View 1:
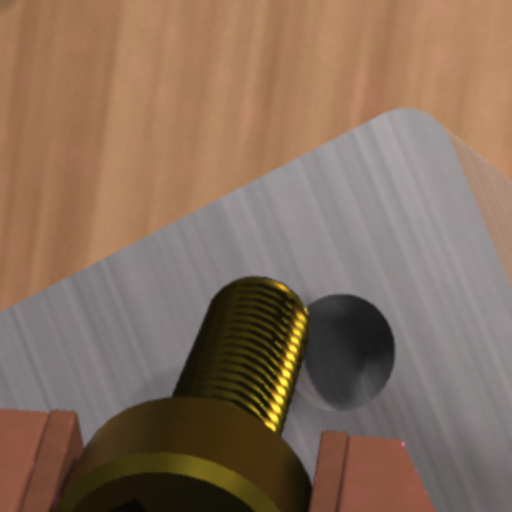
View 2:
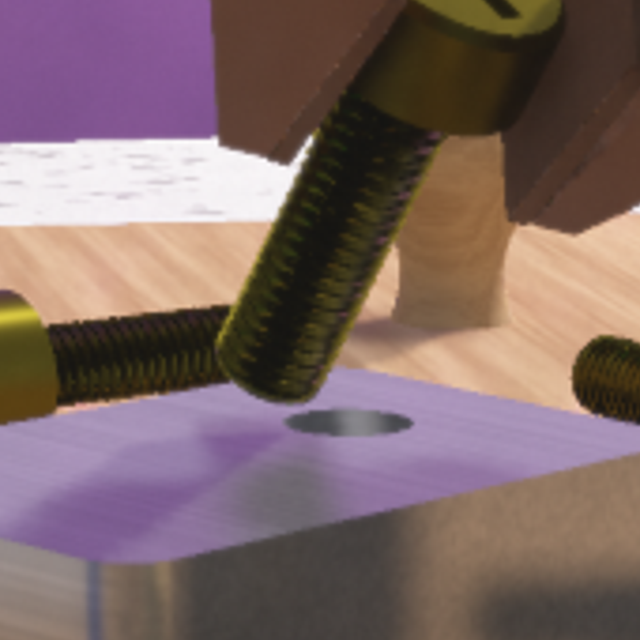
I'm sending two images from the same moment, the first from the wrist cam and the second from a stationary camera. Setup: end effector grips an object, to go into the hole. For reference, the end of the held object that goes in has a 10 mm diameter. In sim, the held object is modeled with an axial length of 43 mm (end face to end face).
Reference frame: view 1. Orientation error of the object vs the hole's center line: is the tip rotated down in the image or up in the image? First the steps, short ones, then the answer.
Tip at (259, 322)
30 mm back along its center line: (204, 481)
If it were straight, that would be at (109, 280)
The difference has a component of 170.5 px down in the image
At about 12.77 px/mm, that's 170.5 / 12.77 = 13.4 mm
Its rear end leans asin(13.4 / 30) = 27° that way, so its tip points up in the image
=> Up

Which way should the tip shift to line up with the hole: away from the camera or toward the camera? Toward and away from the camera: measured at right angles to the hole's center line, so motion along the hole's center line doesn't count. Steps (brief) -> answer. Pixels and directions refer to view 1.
View 1: tip at (259, 322), hole at (339, 352)
View 2: tip at (267, 369), hole at (348, 422)
Let g be the gap along the axis, d the offset away from view 1's camera, and s the offset downward in view 1
s ≈ -0.8 mm
In view 1 it looks 8.0 mm out along the axis: 0.35 g + 0.94 d + 0.01 s = 8.0
In view 2 it looks 4.4 mm out along the axis: 0.98 g - 0.03 d - 0.21 s = 4.4
Solving: g = 4.5 mm, d = 6.8 mm
=> Toward

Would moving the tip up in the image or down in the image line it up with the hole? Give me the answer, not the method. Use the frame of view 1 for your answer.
Down
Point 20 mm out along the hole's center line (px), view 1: (260, 331)
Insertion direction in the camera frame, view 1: [0.27, -0.05, 0.96]
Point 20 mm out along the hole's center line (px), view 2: (347, 191)
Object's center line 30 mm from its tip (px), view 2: (399, 97)
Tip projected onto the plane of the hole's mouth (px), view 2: (267, 421)
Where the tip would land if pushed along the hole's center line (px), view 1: (277, 327)

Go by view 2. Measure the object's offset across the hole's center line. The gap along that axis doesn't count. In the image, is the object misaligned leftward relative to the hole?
Yes
